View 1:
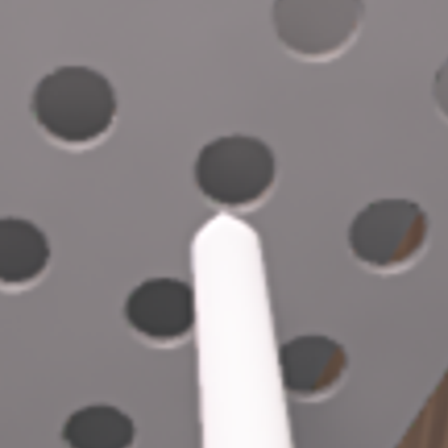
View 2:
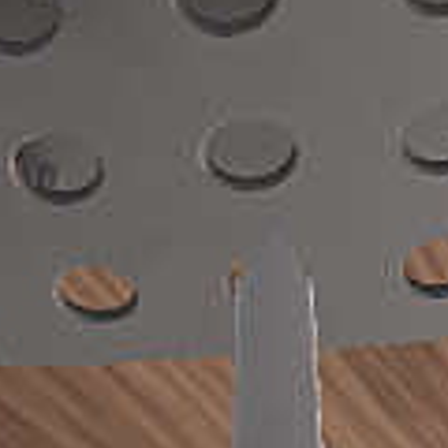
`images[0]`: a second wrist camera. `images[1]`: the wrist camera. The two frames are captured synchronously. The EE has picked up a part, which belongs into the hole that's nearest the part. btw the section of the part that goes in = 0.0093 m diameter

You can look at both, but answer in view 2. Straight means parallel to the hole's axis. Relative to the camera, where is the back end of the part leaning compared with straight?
Toward the camera
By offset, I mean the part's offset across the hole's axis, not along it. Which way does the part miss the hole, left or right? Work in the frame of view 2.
right
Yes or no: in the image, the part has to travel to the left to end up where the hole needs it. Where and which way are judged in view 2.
Yes
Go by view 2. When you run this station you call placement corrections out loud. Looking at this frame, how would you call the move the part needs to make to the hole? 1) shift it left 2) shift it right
1
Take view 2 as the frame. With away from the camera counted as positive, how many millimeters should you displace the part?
1.5 mm
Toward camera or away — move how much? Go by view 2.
1.5 mm away from the camera.
